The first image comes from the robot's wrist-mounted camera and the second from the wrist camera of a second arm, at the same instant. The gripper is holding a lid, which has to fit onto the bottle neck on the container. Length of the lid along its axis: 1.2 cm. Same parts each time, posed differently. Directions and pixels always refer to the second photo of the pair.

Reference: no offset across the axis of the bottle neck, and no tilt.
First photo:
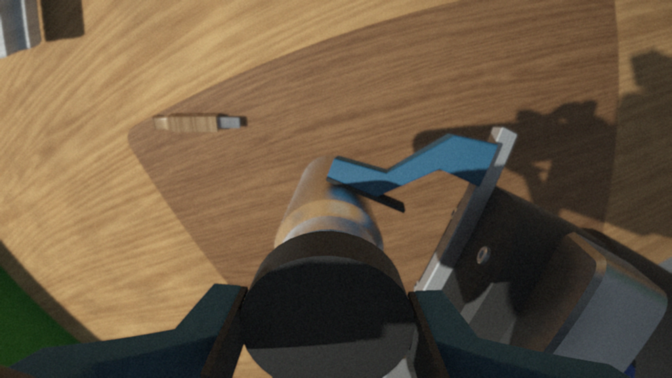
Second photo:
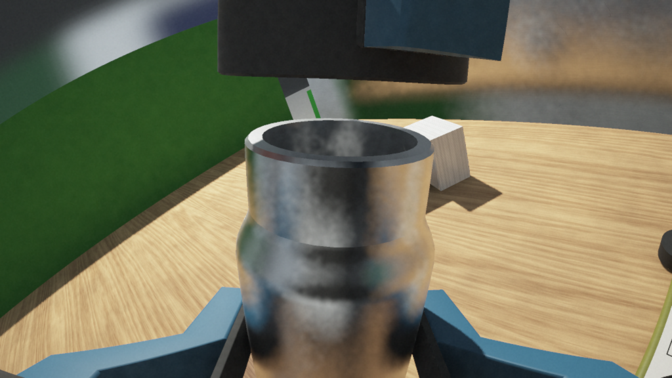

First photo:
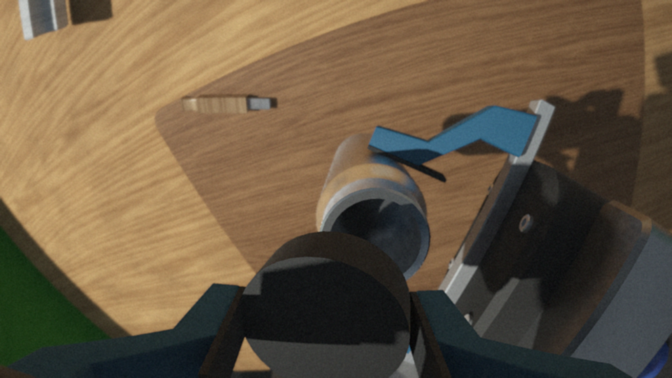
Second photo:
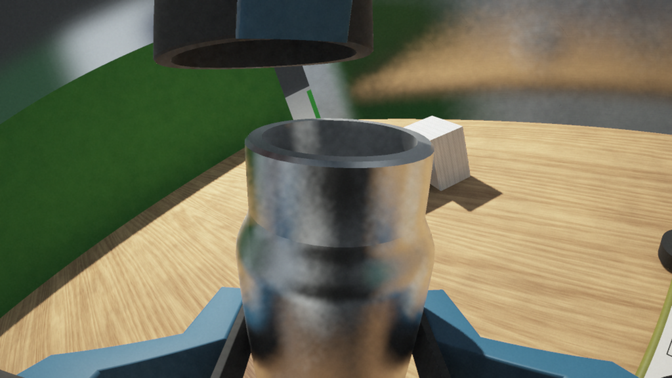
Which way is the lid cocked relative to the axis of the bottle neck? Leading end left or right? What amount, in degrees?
2° right

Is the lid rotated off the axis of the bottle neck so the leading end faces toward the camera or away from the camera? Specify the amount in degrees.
8° toward

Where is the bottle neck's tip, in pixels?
(340, 134)

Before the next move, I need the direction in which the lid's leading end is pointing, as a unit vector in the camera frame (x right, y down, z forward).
[0.02, 0.97, 0.25]

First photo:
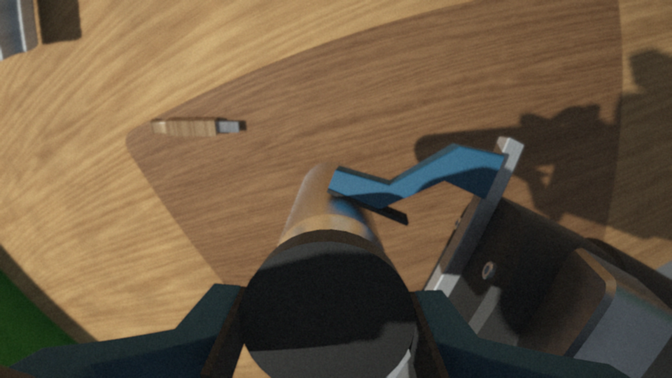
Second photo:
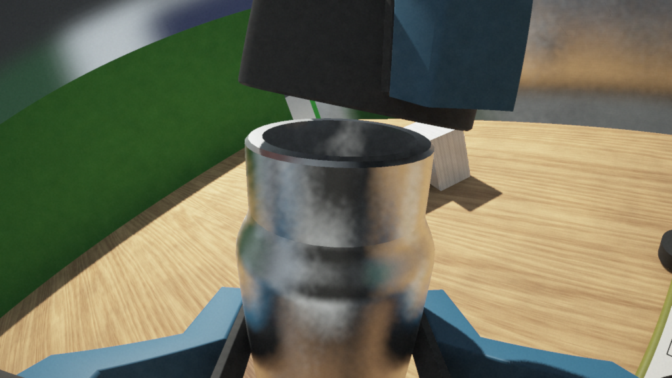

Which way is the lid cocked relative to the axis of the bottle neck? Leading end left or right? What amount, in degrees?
9° left

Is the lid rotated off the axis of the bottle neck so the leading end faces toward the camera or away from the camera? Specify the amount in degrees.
4° toward

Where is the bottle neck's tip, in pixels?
(340, 134)

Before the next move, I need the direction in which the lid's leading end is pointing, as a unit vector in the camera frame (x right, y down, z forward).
[-0.19, 0.93, 0.30]

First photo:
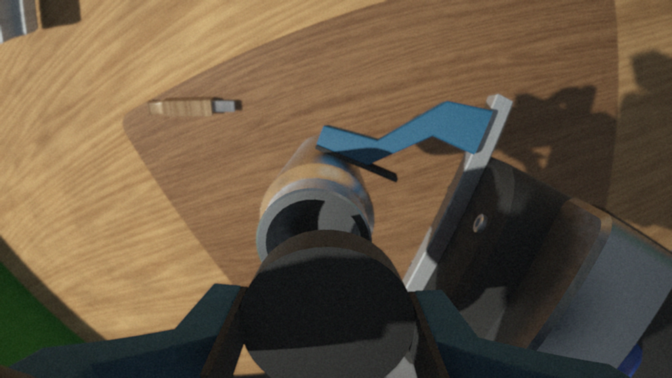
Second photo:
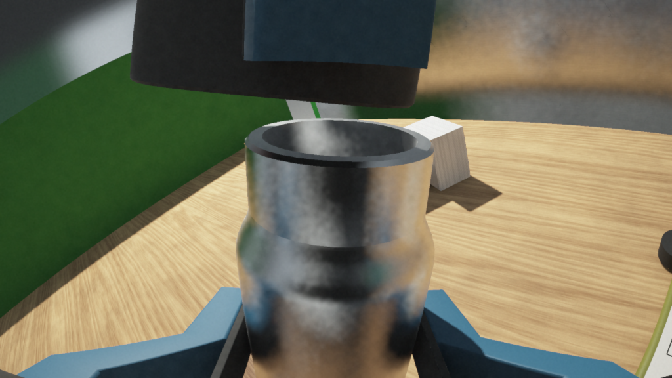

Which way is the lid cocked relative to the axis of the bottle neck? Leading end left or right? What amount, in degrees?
6° left

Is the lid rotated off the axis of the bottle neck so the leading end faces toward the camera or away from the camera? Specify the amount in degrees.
1° toward

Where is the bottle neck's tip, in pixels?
(340, 134)

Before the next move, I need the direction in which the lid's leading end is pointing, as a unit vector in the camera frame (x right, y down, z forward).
[-0.14, 0.93, 0.34]

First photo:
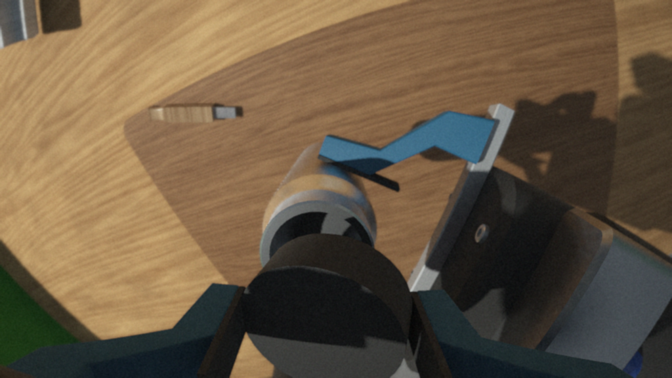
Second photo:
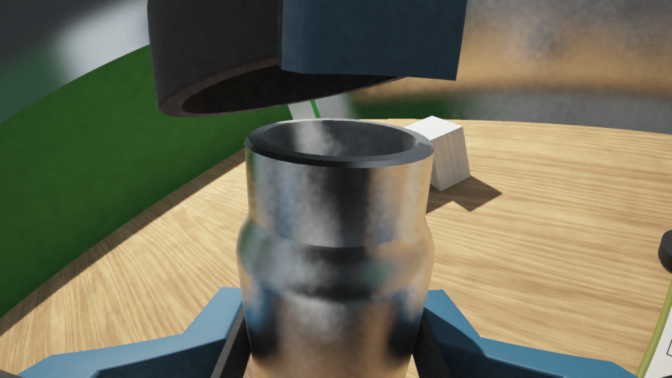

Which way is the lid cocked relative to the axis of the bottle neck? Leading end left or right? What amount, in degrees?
12° right

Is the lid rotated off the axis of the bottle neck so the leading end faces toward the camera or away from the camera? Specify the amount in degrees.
13° toward

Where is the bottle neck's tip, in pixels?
(340, 134)

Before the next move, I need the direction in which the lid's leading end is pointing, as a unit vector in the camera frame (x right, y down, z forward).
[0.18, 0.97, 0.16]
